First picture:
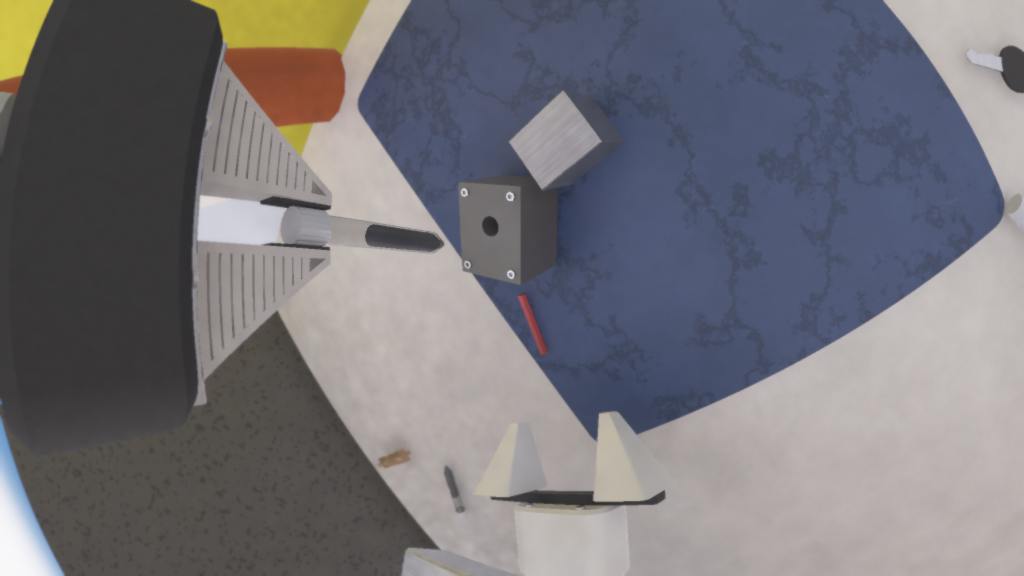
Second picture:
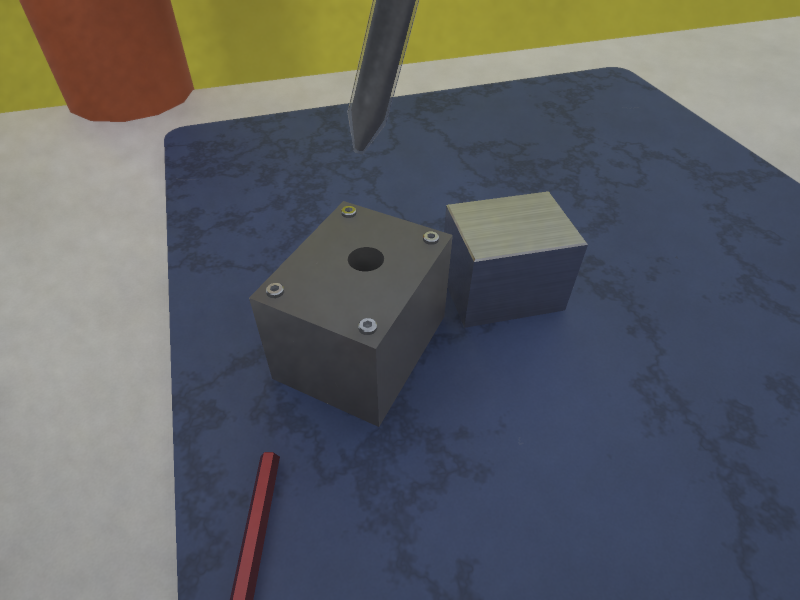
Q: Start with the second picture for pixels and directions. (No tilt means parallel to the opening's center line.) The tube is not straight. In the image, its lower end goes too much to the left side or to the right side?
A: left
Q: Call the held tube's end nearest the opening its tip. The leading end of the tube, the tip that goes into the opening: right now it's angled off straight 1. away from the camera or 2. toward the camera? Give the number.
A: 2
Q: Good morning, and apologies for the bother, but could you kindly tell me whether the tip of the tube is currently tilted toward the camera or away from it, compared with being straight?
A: Toward
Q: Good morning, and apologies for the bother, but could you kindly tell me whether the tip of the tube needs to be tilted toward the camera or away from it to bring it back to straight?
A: Away
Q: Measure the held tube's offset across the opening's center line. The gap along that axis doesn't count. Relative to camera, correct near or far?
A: Far
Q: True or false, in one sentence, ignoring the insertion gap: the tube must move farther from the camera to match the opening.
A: True, it must move farther from the camera.
